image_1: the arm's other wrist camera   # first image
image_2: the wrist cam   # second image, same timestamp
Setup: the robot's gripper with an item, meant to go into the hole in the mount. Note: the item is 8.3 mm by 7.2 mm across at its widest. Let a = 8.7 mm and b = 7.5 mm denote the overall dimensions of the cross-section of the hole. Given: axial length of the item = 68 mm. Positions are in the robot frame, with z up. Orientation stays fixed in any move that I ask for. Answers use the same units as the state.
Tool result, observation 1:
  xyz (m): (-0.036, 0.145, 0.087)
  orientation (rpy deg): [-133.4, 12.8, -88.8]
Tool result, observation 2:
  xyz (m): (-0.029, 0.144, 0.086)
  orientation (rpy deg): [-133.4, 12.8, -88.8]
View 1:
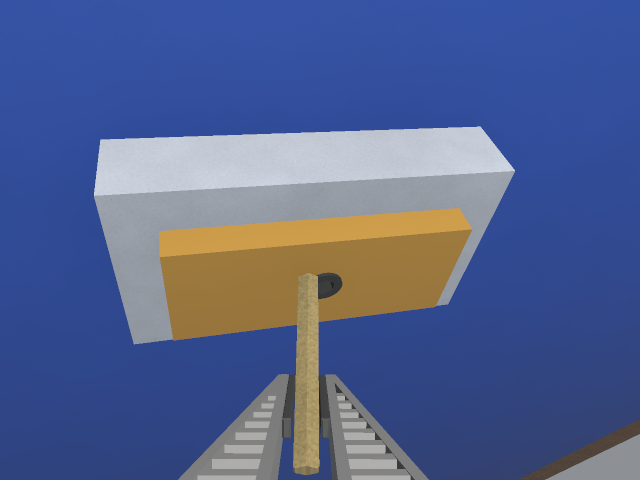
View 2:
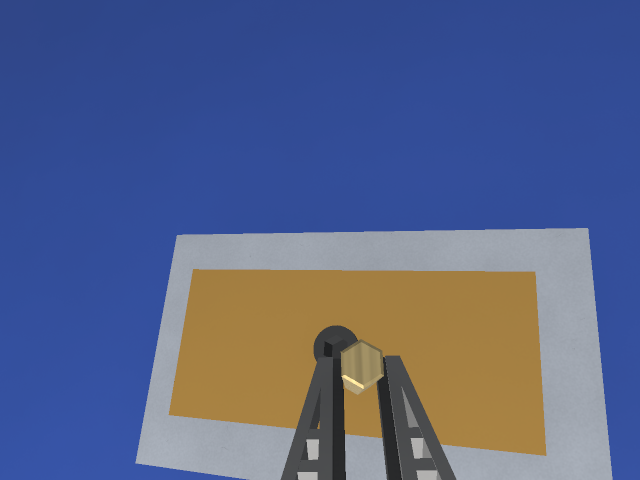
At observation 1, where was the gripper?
(-0.036, 0.145, 0.087)
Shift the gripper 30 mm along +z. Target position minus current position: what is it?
(0.000, 0.000, 0.030)
